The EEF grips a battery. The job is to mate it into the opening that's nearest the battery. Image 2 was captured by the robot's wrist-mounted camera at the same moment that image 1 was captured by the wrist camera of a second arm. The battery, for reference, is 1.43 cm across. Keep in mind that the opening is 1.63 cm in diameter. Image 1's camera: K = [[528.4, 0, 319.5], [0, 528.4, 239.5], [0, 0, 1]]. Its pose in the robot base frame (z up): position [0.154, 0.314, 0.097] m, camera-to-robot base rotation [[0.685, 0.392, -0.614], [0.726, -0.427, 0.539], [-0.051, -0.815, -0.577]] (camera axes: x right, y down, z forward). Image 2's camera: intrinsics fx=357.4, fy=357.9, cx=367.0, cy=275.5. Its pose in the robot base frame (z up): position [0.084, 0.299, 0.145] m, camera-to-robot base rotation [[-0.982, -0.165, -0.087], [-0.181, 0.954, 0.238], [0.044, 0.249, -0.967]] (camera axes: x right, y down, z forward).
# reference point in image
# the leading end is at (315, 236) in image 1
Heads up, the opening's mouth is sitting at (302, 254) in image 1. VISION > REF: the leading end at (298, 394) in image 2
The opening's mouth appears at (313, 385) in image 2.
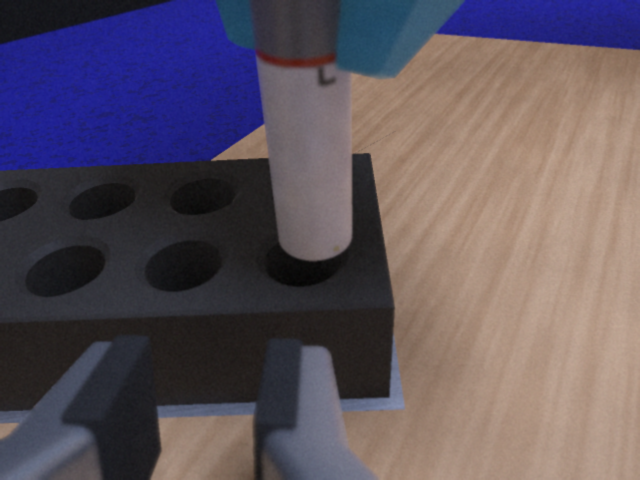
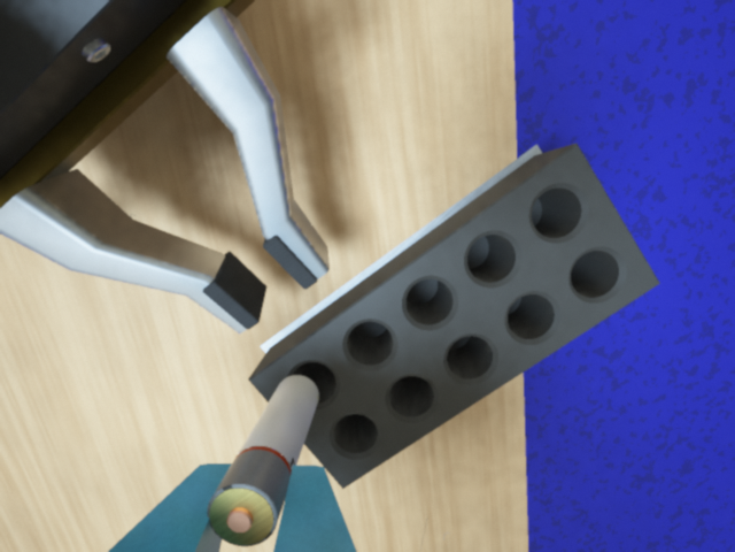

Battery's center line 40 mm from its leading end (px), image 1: (302, 32)
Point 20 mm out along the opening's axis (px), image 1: (294, 172)
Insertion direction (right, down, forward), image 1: [0.05, 0.77, 0.64]
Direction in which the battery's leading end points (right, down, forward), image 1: [0.04, 0.74, 0.67]
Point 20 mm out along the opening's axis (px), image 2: (303, 418)
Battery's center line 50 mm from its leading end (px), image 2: (241, 517)
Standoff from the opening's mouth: 6.7 mm
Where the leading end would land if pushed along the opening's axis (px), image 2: (301, 384)
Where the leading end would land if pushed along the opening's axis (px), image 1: (317, 261)
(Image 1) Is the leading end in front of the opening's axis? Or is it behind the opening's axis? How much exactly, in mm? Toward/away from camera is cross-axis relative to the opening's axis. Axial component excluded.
In front, 2.7 mm
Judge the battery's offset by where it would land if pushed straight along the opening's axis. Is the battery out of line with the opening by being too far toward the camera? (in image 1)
Yes
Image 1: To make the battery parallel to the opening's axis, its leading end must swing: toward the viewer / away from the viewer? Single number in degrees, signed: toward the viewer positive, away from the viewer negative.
3
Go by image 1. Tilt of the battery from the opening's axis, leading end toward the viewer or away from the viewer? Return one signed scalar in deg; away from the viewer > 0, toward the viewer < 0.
3
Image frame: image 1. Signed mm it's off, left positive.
-3.0 mm
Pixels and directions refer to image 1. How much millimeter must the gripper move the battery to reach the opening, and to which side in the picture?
3.0 mm to the left
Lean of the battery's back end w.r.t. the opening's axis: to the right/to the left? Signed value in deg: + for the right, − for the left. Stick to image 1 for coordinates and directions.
0
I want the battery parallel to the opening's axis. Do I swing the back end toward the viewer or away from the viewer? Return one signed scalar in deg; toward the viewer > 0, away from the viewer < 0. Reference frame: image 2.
-1
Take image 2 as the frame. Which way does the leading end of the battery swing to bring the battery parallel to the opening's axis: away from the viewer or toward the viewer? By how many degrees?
Toward, 1°
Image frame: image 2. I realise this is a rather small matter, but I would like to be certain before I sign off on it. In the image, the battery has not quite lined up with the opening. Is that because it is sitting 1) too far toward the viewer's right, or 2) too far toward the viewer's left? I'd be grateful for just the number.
2
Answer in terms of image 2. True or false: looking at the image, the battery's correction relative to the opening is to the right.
True
